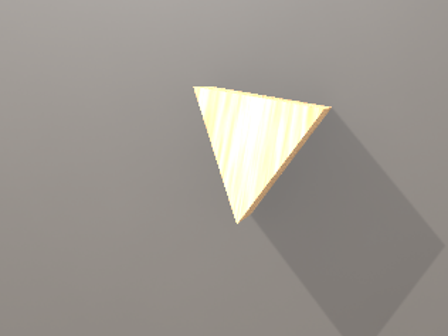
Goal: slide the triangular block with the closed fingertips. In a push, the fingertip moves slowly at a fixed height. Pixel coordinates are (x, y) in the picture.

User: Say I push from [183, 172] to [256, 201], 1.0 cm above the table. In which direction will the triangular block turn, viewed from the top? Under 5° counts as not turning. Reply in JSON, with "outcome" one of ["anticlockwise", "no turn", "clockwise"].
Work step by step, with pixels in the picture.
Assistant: In the picture, it goes mostly right.
The center of mass is at [257, 137].
The push's line passes below the center of mass.
Pushing right, below the center of mass, turns it counterclockwise.
Answer: {"outcome": "anticlockwise"}
